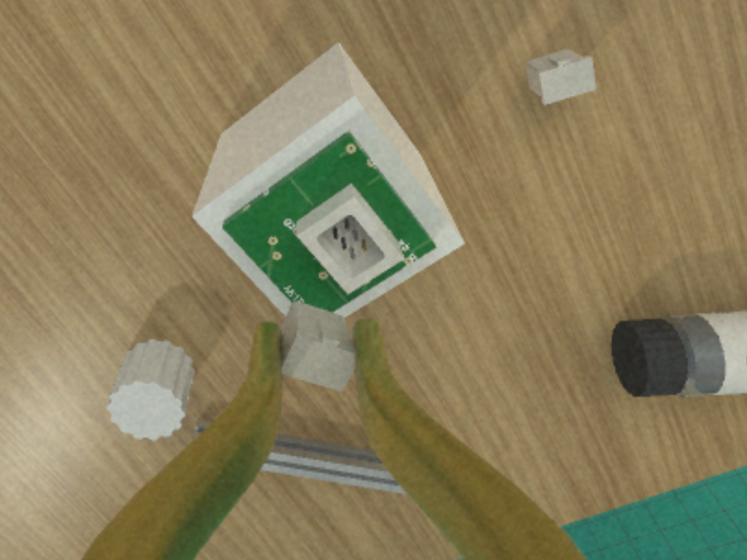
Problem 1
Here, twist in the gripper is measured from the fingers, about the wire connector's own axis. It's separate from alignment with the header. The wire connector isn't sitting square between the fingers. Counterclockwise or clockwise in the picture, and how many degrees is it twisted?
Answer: Clockwise, 25°
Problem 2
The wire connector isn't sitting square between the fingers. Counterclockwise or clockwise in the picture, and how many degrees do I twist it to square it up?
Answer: Counterclockwise, 25°
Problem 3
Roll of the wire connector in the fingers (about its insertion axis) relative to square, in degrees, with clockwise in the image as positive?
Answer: 25°
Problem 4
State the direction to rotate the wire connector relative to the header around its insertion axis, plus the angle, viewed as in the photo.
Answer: clockwise, 30°
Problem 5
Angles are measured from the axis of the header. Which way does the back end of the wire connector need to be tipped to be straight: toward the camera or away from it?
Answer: The back end needs to be tipped away from the camera.
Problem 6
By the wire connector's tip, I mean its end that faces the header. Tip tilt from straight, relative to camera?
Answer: 3° away from the camera.
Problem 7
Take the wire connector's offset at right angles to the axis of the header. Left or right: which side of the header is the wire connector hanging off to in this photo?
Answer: left
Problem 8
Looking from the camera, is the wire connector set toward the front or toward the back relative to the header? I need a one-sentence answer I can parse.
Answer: It is set toward the back.
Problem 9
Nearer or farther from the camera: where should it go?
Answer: nearer
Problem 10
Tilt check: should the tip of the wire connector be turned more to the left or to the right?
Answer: right
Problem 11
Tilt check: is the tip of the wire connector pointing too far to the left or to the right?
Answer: left
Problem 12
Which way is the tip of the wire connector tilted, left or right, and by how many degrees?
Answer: Left, 6 degrees
